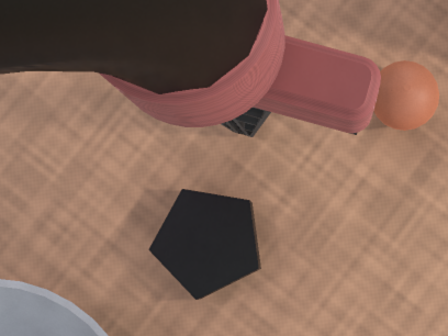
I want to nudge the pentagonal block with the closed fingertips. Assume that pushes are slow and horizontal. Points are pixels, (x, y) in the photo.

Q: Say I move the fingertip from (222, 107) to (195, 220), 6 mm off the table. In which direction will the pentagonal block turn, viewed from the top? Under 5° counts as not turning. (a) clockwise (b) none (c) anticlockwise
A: c
